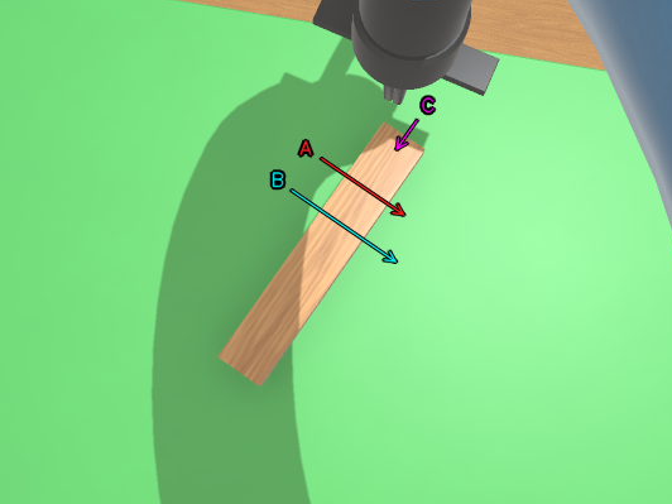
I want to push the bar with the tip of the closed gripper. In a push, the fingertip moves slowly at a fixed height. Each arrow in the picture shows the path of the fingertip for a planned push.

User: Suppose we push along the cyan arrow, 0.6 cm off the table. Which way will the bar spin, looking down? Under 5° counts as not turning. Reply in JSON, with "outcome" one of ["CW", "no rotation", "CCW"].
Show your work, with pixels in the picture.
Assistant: The push goes from (291, 190) to (395, 261).
In the picture, it goes mostly right.
The center of mass is at (323, 253).
The push's line passes above the center of mass.
Pushing right, above the center of mass, turns it clockwise.
Answer: {"outcome": "CW"}
